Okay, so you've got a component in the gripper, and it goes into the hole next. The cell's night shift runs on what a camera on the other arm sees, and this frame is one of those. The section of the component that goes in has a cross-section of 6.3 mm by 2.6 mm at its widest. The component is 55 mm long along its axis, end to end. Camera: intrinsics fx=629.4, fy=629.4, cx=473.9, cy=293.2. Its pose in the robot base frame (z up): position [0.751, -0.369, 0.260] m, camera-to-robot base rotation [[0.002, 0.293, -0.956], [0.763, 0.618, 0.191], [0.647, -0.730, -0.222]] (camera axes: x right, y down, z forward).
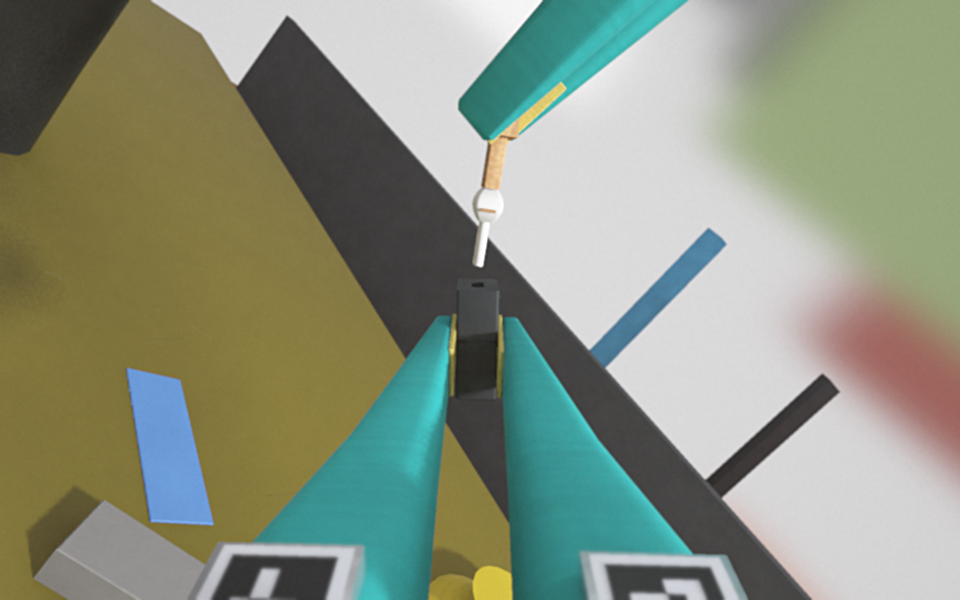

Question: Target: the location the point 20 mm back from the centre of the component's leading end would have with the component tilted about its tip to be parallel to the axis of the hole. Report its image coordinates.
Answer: x=479, y=195
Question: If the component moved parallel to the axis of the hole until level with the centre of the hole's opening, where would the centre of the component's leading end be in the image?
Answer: x=477, y=276
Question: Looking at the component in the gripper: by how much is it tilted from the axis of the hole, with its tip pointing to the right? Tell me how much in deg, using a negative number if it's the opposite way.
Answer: -8
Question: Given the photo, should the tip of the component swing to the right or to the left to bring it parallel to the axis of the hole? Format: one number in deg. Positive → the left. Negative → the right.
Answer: -8
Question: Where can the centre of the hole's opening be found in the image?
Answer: x=477, y=284
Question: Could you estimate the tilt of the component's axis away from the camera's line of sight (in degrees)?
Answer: 82
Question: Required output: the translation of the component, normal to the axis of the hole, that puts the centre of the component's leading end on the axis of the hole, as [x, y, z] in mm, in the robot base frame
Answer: [10.8, -0.4, 0.6]
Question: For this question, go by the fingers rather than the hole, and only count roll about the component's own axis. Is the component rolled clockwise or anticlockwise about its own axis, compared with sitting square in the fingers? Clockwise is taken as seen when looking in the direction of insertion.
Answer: Anticlockwise
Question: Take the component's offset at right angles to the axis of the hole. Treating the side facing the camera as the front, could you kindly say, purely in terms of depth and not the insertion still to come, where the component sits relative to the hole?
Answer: Behind it
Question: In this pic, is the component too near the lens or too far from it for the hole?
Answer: Too far
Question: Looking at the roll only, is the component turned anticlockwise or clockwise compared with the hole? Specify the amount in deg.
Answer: 3° anticlockwise
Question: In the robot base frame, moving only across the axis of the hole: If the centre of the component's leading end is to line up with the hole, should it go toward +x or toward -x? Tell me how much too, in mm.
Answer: 10.8 mm +x
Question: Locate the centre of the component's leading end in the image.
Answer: x=477, y=264
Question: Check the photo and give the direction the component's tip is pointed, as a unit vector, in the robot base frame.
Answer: [0.10, 0.52, -0.85]
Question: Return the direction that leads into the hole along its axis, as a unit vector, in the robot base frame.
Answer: [0.07, 0.63, -0.77]
